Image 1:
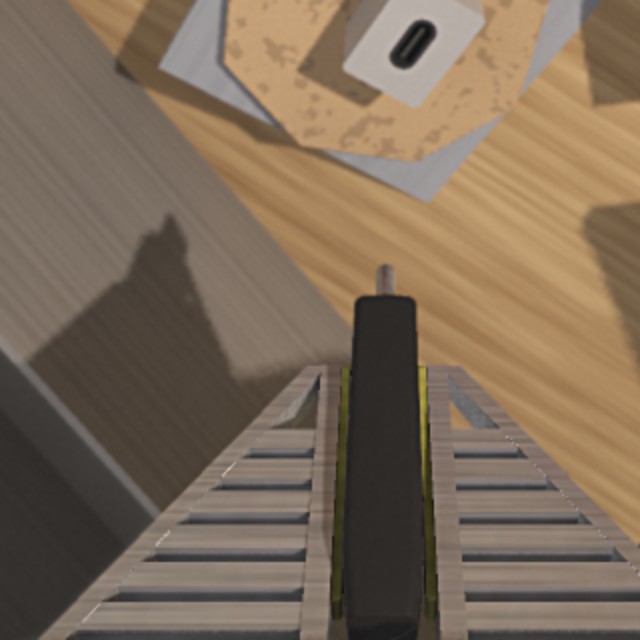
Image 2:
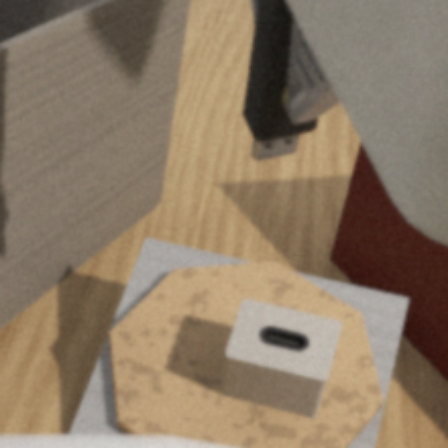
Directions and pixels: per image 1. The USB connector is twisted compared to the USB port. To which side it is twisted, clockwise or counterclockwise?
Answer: Counterclockwise
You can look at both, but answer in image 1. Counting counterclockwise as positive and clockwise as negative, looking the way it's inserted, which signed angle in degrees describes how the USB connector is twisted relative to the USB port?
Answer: 33°
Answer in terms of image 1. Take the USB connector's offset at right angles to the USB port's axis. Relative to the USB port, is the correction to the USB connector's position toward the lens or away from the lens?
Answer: Toward the lens
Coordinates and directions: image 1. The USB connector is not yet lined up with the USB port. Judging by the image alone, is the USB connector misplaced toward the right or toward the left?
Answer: Toward the left
